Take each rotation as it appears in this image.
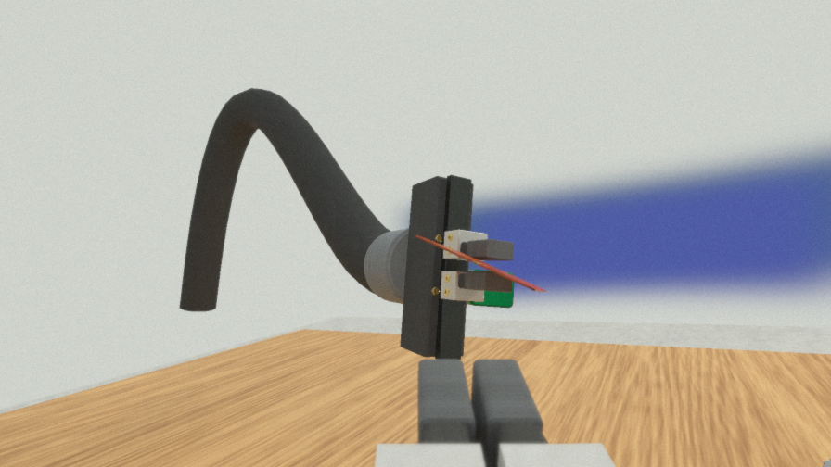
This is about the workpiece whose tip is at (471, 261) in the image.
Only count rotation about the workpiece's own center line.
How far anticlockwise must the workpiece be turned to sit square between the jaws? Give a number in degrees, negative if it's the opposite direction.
21

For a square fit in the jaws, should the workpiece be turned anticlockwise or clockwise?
Anticlockwise
